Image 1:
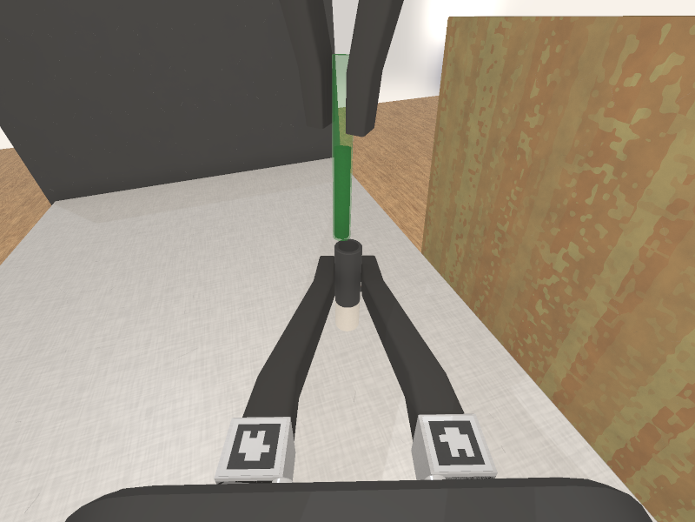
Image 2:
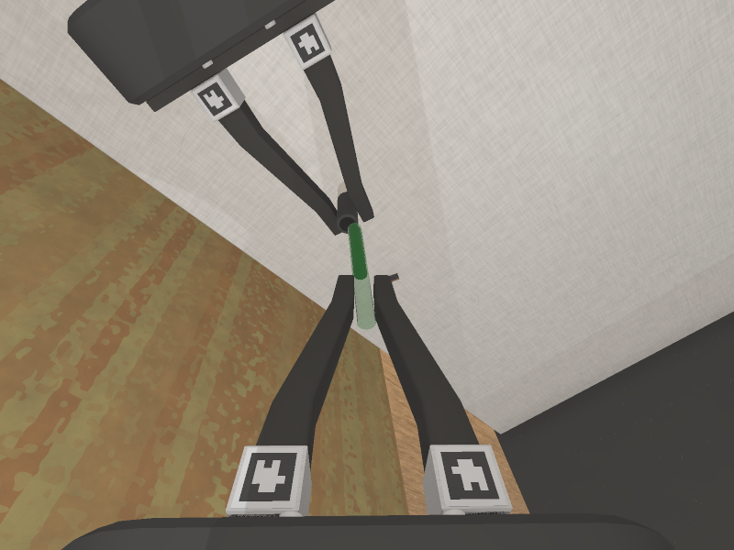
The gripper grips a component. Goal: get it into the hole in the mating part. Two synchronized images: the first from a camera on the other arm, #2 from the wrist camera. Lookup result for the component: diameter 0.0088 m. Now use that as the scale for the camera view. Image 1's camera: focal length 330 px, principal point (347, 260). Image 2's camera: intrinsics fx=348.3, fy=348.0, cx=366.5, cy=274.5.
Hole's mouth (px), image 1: (348, 246)
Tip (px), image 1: (341, 237)
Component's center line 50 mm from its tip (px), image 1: (342, 130)
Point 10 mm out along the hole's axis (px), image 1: (348, 228)
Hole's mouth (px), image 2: (347, 224)
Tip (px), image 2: (354, 228)
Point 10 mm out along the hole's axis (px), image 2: (347, 232)
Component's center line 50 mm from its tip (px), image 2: (361, 283)
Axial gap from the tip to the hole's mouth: 2.9 mm
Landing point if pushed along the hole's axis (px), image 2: (354, 226)
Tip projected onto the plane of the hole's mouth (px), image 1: (341, 242)
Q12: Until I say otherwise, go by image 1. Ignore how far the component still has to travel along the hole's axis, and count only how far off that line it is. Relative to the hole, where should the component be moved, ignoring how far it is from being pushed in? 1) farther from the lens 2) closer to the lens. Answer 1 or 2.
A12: 2
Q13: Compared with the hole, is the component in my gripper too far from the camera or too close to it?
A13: It's too far from the camera.
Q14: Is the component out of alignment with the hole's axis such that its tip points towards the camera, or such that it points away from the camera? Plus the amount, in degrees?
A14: Towards, 7 deg
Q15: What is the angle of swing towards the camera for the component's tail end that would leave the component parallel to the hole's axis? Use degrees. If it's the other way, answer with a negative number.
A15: 7
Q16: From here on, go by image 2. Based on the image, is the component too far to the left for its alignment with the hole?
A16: No
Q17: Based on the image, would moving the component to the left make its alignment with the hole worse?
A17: No
